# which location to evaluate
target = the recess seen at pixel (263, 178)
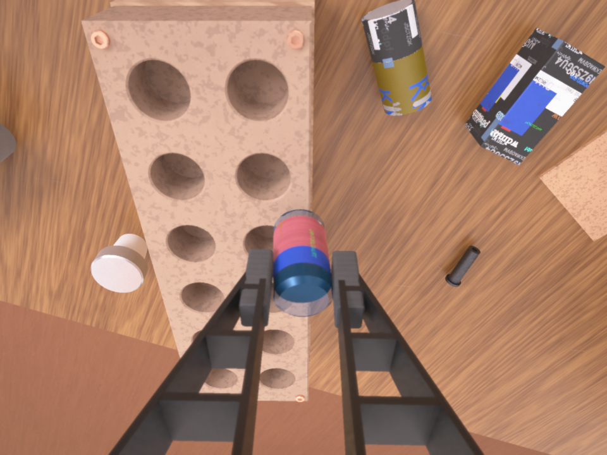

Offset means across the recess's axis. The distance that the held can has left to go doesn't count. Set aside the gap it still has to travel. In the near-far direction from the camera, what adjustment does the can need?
Move it nearer the camera.
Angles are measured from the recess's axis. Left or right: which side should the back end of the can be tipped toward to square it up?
Left
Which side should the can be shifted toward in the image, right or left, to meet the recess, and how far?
Left, 17 mm
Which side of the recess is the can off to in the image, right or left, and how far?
Right, 17 mm
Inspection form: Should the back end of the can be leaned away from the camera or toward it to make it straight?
The back end should be leaned 2° toward the camera.
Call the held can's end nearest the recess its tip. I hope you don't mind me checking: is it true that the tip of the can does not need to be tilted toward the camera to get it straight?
Yes
